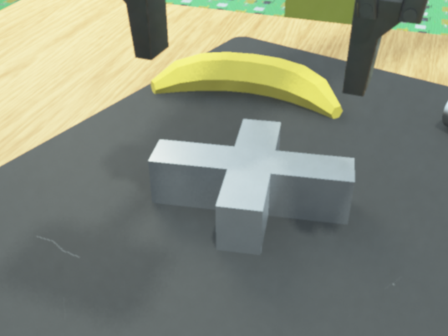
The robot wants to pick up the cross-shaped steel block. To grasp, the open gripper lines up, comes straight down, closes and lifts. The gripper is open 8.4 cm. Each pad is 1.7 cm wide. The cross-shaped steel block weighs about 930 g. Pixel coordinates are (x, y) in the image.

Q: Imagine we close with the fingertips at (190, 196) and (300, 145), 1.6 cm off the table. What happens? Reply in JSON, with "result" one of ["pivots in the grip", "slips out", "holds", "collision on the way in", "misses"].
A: {"result": "holds"}
